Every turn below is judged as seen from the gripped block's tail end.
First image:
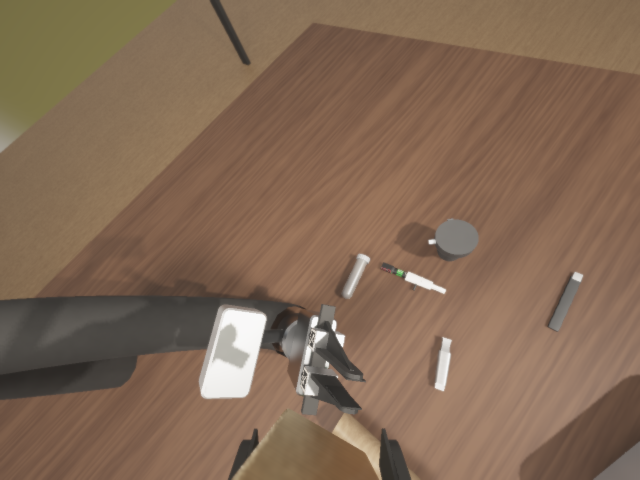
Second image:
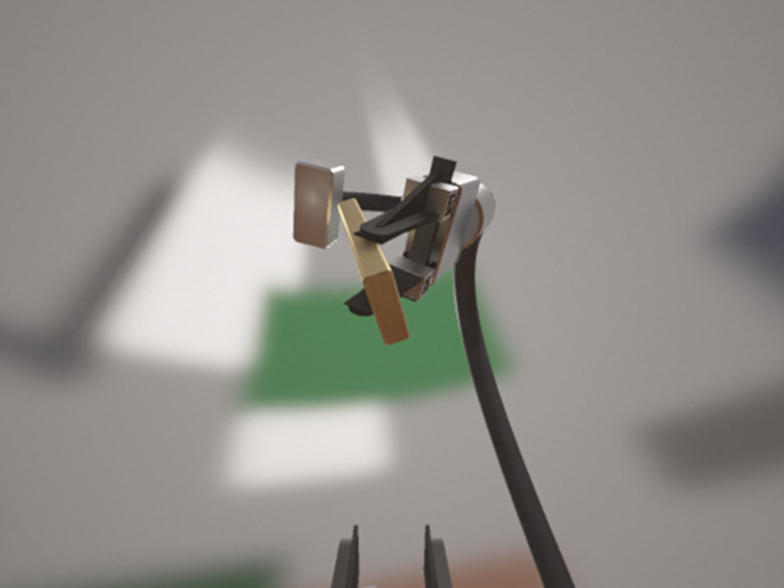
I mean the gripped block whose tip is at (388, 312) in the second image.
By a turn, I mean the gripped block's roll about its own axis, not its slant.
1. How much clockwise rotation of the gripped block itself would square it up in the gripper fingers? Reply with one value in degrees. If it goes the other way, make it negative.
-25

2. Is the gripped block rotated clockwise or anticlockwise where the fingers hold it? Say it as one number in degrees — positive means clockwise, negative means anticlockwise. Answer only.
25

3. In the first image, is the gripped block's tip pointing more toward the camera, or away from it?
Away
